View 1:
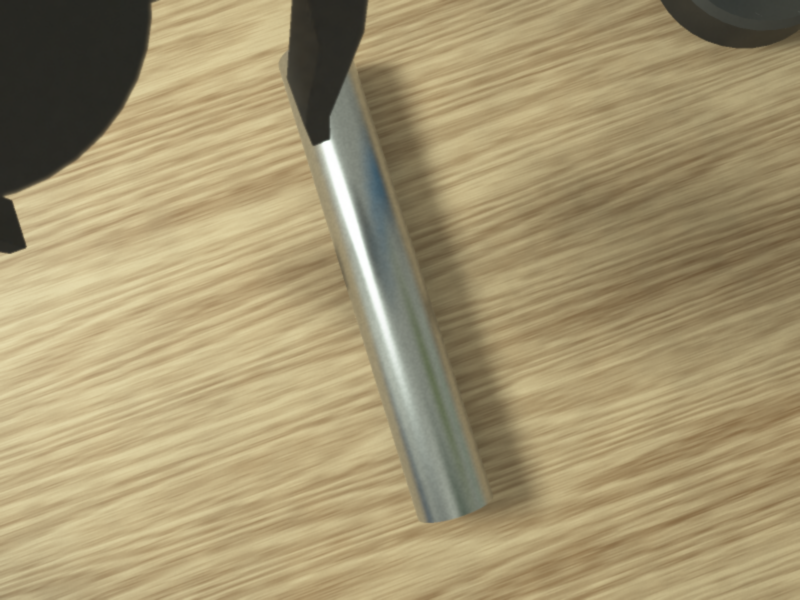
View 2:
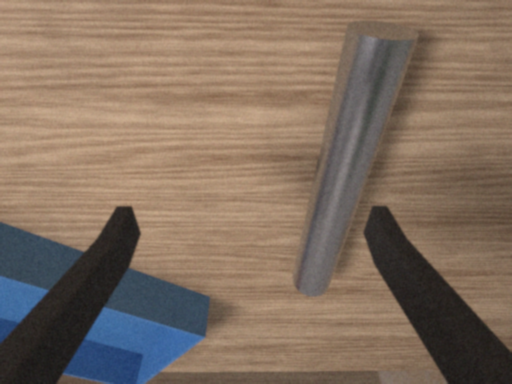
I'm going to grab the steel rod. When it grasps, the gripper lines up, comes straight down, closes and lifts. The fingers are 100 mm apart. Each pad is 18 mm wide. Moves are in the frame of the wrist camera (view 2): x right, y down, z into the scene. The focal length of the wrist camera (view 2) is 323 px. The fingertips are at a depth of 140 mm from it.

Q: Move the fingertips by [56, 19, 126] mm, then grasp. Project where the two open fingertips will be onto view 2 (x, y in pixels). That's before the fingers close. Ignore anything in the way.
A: [261, 230] and [382, 230]

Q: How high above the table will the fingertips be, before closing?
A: 8 mm

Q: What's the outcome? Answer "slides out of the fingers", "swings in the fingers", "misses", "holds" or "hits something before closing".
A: swings in the fingers

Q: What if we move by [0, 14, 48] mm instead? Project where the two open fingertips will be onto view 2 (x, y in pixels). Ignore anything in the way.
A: [167, 238] and [339, 237]

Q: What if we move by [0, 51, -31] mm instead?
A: [103, 380] and [398, 378]

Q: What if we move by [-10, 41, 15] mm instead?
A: [128, 304] and [336, 303]

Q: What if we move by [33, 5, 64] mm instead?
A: [226, 220] and [384, 219]
